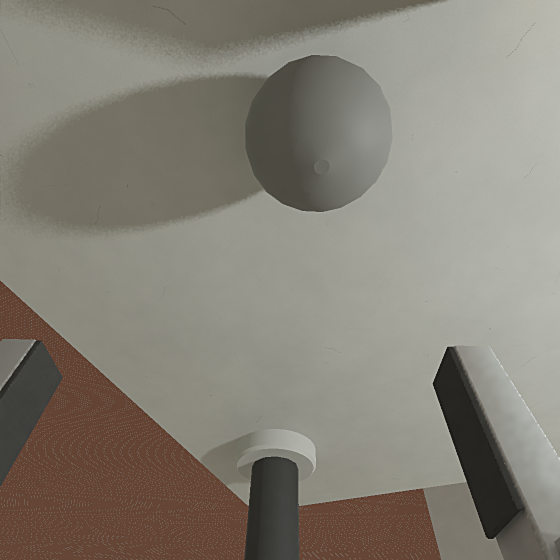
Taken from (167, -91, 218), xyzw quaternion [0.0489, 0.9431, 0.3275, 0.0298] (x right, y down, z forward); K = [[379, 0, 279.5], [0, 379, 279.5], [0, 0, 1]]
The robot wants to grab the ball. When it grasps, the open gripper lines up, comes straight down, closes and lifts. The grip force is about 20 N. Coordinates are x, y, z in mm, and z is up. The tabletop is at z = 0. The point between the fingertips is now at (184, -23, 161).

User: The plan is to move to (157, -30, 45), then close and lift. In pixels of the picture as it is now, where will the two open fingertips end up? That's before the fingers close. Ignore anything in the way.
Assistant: (228, 145) and (424, 146)

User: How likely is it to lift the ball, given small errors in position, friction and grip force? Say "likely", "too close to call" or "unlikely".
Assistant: too close to call

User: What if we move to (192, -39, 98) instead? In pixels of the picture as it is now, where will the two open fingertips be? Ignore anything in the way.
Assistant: (102, 184) and (365, 186)

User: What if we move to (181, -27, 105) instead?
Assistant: (139, 223) and (401, 225)
